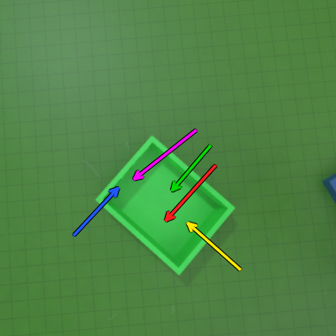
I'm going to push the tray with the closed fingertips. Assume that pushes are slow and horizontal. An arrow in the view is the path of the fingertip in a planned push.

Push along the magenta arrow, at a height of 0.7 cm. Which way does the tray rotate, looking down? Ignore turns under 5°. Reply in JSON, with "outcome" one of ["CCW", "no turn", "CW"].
{"outcome": "CCW"}
